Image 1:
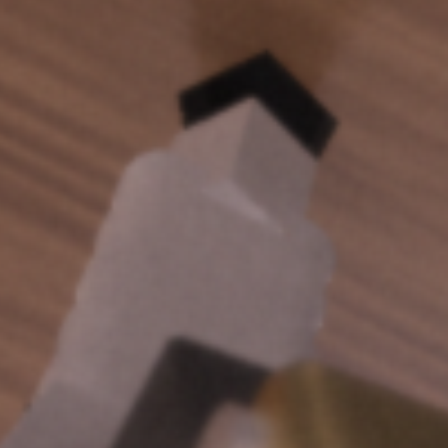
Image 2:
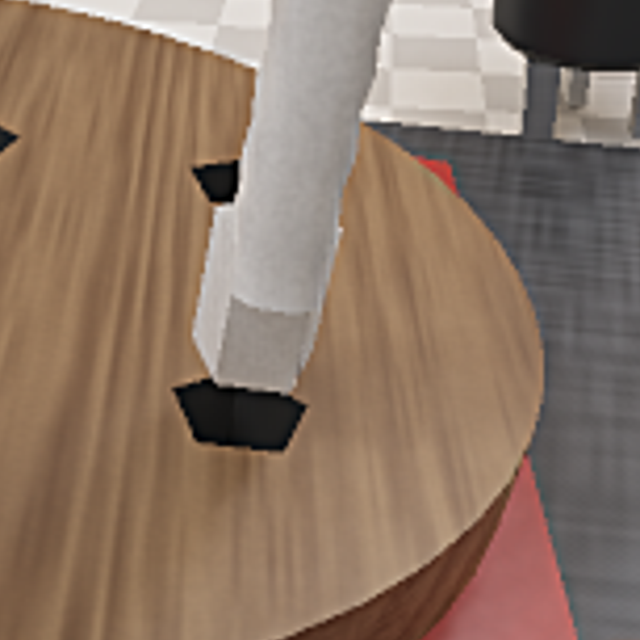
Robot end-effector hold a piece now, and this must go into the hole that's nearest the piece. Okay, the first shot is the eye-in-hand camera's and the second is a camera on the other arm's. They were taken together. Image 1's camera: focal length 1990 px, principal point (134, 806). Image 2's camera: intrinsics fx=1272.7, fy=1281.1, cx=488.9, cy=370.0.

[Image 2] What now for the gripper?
It's lined up and straight, so push it straight in.
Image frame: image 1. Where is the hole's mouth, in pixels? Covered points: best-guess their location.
(254, 133)
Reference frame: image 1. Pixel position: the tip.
(243, 167)
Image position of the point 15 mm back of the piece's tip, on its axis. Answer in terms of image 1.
(215, 261)
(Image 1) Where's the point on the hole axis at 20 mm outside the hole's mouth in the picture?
(217, 254)
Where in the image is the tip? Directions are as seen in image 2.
(252, 359)
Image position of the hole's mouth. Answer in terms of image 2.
(241, 410)
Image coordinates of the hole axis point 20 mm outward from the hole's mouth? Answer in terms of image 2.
(280, 227)
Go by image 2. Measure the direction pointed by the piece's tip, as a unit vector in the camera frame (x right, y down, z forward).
[-0.27, 0.80, 0.54]
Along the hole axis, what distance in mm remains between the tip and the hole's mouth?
6.0 mm
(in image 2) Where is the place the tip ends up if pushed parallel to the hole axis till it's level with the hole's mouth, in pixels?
(241, 410)
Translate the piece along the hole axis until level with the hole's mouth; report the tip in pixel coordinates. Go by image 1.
(254, 133)
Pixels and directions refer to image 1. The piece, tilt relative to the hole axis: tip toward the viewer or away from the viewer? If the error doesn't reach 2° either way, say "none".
none
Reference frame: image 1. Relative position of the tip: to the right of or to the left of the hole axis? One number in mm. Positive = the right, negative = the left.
0.0
